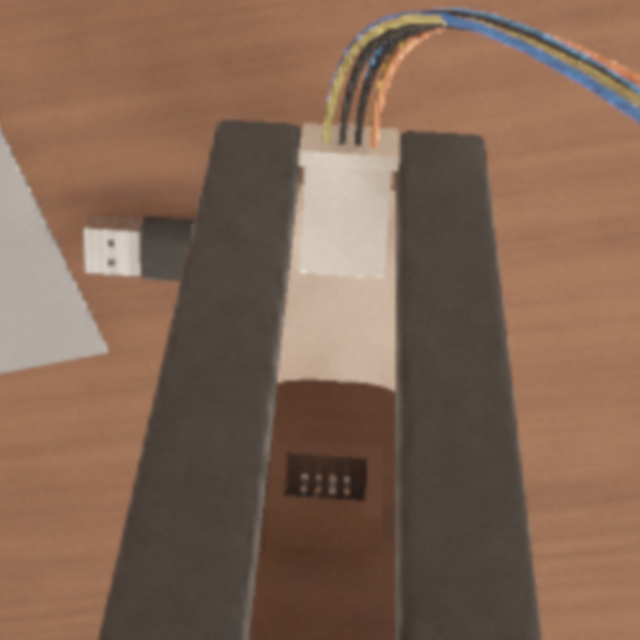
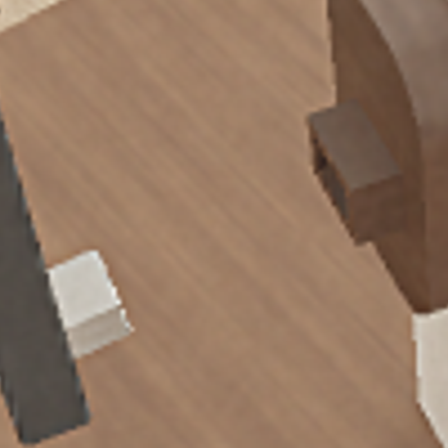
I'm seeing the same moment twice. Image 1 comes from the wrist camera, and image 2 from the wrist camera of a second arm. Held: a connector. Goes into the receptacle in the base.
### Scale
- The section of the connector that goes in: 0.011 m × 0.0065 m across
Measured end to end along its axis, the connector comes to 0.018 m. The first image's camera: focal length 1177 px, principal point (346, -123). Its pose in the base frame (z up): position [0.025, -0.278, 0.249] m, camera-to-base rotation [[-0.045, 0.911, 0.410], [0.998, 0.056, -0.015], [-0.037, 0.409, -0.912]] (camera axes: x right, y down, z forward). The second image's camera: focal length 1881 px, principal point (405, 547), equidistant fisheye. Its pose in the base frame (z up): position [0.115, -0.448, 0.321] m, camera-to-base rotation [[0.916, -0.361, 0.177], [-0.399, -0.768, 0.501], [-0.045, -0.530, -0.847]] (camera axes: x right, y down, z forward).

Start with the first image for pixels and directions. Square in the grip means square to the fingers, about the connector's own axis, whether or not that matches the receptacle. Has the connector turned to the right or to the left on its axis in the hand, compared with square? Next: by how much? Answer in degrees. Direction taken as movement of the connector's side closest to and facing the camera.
0°

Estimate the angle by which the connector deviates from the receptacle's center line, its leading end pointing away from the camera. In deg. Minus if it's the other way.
-7

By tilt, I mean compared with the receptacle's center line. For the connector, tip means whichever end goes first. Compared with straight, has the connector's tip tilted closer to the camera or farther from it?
Closer to the camera.

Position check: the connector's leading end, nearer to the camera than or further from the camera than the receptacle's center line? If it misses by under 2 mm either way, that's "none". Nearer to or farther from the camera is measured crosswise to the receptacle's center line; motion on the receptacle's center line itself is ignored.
Further

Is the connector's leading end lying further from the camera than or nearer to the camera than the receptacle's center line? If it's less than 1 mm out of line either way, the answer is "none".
Further

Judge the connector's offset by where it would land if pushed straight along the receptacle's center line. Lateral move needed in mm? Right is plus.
-0.6 mm

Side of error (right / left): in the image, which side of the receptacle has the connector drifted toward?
Right

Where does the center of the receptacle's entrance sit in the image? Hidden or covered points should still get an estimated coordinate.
(326, 476)

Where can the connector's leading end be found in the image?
(342, 261)

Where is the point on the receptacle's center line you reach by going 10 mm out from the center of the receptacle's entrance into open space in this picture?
(328, 424)

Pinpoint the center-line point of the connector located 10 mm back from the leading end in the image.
(346, 196)

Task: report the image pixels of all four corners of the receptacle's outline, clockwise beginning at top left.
(287, 452), (367, 458), (366, 501), (283, 495)

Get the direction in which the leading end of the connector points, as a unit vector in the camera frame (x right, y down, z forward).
[-0.05, 0.95, 0.30]

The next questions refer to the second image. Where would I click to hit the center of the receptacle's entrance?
(331, 180)

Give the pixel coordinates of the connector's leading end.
(114, 290)

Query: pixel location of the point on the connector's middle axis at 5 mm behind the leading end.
(80, 305)

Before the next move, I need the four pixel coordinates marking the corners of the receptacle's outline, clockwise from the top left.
(313, 136), (345, 190), (349, 225), (317, 170)

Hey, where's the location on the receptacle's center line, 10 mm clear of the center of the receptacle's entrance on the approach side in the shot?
(262, 204)

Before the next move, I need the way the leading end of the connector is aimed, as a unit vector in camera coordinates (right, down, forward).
[0.91, -0.42, 0.07]

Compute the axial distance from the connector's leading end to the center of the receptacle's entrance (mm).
32.4

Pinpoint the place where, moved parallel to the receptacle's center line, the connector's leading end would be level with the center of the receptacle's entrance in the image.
(333, 211)

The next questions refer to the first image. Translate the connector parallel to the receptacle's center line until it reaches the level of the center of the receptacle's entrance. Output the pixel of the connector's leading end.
(332, 435)
